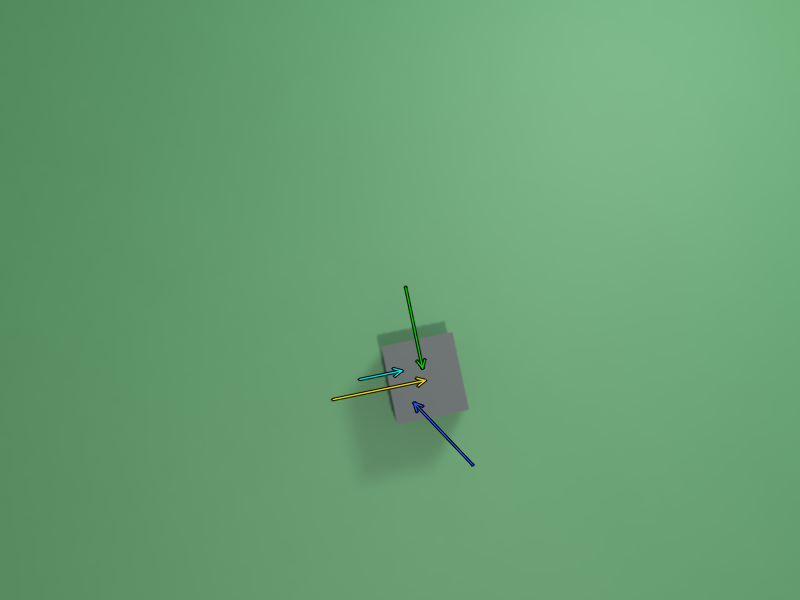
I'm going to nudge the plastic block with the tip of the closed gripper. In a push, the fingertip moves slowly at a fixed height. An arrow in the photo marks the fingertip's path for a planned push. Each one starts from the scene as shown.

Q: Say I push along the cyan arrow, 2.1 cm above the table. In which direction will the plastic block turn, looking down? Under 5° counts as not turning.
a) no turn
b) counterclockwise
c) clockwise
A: c

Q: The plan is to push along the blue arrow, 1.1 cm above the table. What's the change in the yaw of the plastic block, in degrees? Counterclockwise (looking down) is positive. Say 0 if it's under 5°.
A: -20
